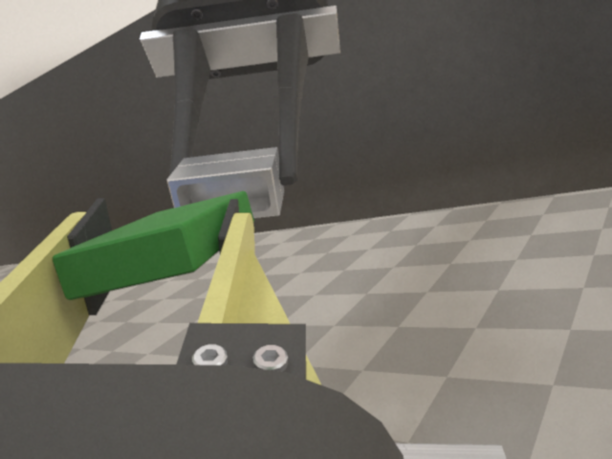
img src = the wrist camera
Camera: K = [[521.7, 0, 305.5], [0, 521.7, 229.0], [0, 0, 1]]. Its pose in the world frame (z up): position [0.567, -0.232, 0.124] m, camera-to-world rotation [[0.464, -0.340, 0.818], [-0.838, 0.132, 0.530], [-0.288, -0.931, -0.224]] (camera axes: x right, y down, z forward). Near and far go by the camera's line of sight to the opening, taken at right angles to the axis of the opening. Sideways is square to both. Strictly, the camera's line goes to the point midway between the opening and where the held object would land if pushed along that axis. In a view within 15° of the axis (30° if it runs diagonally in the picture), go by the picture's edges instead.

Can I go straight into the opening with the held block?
Not yet. Swing the held block's tail end 11° right and 10° away from the camera, pivoting on its tip. Twist it 8° clockwise, as seen from its tail end. Shift the held block 2.7 mm right and 5.8 mm away from the camera. Then slide it straight in.

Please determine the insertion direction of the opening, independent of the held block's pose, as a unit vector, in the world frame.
[0.90, 0.40, 0.19]

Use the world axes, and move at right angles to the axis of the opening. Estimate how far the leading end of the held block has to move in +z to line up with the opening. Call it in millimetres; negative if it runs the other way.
-5.9

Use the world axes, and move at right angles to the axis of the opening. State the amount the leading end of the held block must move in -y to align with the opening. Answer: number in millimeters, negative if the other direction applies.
-2.4

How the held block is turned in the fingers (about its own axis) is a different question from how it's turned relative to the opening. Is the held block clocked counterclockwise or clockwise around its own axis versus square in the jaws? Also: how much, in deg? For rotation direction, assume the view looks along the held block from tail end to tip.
counterclockwise, 15°
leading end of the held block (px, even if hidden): (204, 217)
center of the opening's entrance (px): (223, 198)
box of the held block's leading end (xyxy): [156, 192, 253, 242]
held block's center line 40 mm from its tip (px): (142, 252)
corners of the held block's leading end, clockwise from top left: (156, 214), (245, 192), (253, 221), (165, 242)
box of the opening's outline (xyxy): [174, 175, 271, 219]
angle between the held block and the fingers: 20°
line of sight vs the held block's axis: 21°
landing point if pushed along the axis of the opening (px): (223, 180)
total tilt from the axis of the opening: 15°
